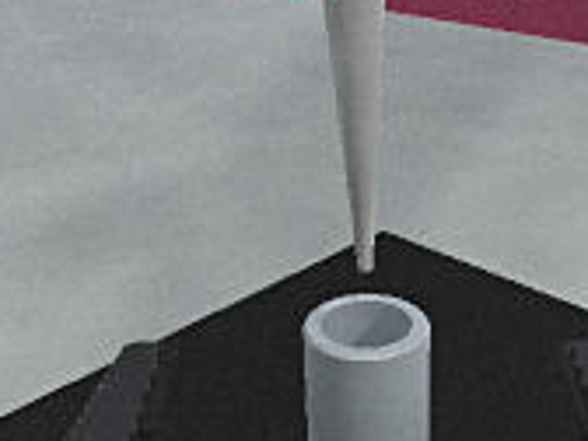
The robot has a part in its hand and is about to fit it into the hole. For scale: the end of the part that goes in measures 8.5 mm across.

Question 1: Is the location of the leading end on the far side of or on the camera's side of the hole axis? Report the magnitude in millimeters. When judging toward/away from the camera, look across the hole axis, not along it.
camera's side, 3 mm
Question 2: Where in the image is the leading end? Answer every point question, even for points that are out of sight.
(365, 268)
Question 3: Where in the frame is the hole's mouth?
(366, 323)
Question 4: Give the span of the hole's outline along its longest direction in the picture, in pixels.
92 px
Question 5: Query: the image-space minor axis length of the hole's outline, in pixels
47 px
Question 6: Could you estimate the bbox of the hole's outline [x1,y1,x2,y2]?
[320, 300, 412, 348]
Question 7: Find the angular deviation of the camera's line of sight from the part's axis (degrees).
62 degrees
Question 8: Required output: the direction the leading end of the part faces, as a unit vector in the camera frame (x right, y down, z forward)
[0.04, 0.89, 0.45]
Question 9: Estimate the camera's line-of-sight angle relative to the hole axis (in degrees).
59 degrees
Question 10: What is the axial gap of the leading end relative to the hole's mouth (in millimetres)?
9 mm
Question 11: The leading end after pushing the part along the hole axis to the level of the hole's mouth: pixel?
(366, 337)
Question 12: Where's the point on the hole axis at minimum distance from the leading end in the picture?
(365, 255)
